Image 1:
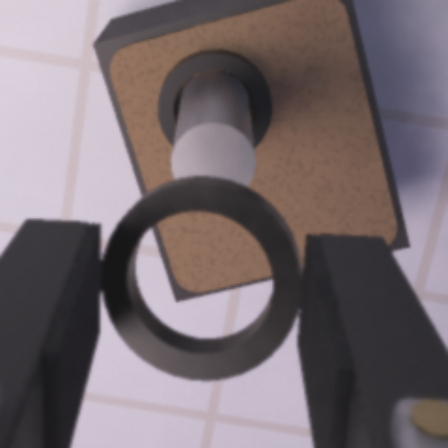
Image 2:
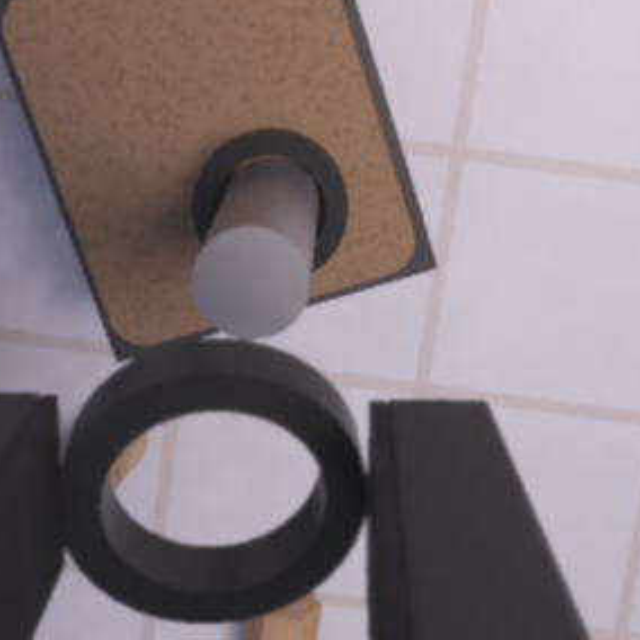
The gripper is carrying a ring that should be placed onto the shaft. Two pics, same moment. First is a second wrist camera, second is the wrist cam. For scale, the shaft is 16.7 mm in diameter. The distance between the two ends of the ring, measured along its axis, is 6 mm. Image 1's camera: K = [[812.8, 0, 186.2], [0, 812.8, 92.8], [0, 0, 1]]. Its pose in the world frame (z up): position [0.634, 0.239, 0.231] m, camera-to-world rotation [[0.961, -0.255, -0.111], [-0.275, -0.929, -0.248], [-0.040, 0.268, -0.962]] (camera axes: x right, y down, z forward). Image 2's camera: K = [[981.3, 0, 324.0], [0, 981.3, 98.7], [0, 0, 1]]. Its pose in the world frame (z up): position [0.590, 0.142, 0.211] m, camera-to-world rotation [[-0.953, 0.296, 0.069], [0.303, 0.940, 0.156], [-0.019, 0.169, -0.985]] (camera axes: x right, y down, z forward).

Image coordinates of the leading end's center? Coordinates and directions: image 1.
(204, 270)

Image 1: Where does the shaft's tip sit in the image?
(213, 163)

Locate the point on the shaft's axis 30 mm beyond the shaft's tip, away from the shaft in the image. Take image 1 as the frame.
(211, 228)

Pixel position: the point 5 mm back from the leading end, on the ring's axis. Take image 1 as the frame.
(199, 281)

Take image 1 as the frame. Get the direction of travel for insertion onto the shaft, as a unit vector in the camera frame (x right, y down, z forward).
[0.04, -0.27, 0.96]

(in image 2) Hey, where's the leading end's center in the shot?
(215, 462)

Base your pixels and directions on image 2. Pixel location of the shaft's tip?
(250, 283)

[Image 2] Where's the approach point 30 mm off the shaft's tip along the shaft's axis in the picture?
(225, 380)

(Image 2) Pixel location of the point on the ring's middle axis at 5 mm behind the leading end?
(214, 500)

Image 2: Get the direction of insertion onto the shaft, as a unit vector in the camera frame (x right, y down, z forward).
[0.02, -0.17, 0.99]

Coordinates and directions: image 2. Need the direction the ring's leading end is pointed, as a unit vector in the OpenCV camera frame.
[-0.09, -0.33, 0.94]

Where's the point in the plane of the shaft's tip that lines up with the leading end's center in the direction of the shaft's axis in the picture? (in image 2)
(257, 288)

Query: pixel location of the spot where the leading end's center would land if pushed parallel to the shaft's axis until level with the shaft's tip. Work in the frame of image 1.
(208, 159)

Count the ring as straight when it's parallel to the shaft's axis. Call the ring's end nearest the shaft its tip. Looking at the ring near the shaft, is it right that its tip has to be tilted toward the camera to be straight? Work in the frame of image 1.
Yes

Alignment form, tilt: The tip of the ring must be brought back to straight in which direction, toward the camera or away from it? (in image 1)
The tip must be brought back 10° toward the camera.

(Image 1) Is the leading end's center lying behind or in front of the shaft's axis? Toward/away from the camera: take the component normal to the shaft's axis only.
In front

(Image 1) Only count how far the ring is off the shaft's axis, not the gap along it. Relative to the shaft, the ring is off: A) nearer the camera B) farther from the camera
A

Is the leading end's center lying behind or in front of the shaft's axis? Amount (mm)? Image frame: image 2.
Behind, 0.5 mm

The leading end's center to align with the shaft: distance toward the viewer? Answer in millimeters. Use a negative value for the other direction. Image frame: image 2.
0.5

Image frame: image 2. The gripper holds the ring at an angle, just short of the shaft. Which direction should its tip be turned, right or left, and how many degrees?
Right, 9 degrees

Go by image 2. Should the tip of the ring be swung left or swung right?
It should be swung right.

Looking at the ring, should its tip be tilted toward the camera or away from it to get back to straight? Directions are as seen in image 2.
away

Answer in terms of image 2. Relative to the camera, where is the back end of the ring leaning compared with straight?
Away from the camera
